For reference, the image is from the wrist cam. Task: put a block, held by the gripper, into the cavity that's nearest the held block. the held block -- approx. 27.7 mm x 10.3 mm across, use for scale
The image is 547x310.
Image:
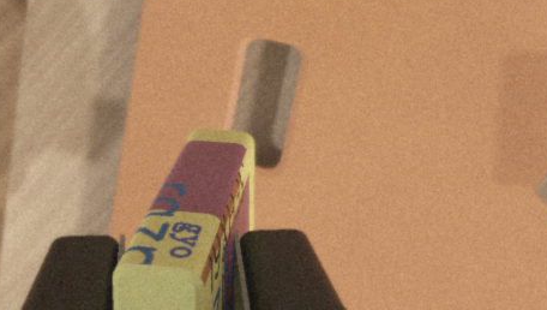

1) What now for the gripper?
Roll the block 10° clockwise, as seen from its back end. Move the block 1.2 mm away from the camera. Then guide it straight in.
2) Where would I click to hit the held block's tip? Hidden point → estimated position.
(222, 209)
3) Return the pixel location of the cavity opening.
(263, 106)
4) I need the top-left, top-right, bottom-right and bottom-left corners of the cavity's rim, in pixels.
(247, 36), (304, 49), (277, 174), (224, 161)
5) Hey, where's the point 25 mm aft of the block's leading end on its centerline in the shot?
(190, 296)
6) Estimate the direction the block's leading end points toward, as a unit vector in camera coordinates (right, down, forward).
[0.21, -0.24, 0.95]
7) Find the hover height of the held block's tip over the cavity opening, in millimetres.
49.3 mm
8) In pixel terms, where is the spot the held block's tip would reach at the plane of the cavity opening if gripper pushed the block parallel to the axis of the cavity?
(264, 101)
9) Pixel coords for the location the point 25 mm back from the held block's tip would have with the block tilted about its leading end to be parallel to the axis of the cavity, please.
(187, 298)
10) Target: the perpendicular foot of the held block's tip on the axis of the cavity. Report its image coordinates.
(220, 215)
